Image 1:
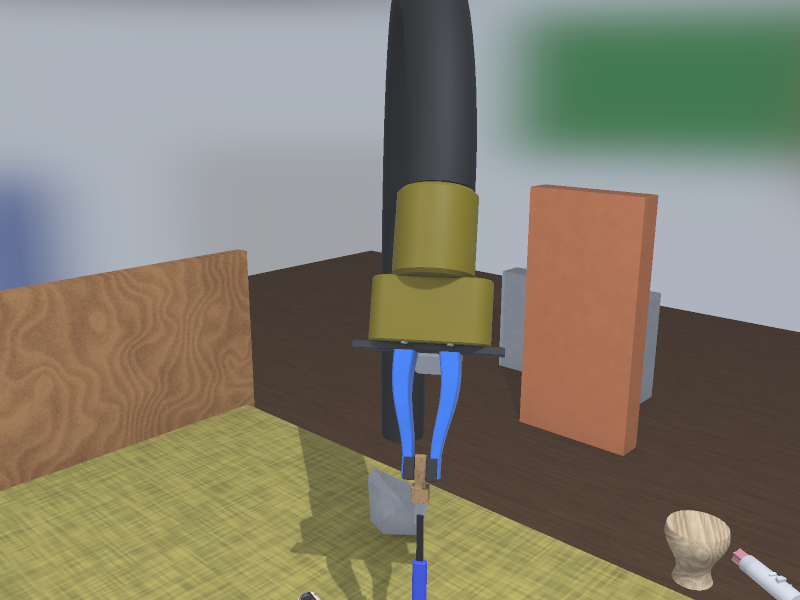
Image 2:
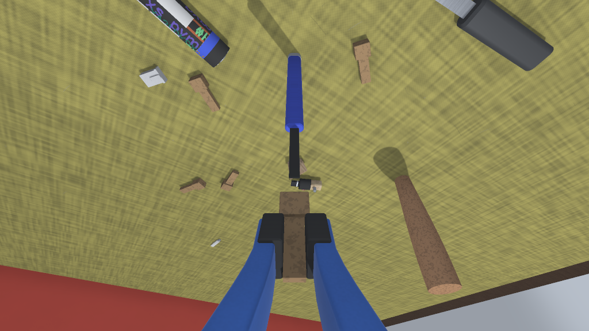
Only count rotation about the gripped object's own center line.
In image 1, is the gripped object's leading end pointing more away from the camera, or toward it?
away
